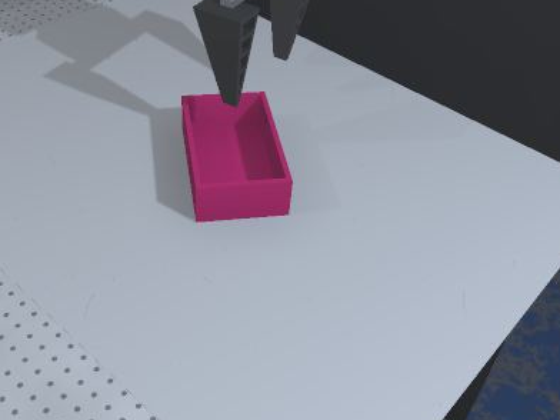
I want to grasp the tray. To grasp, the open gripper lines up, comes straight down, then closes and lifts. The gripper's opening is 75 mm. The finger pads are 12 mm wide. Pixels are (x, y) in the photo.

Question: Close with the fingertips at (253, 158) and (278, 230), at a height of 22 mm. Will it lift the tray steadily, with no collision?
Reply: Yes.
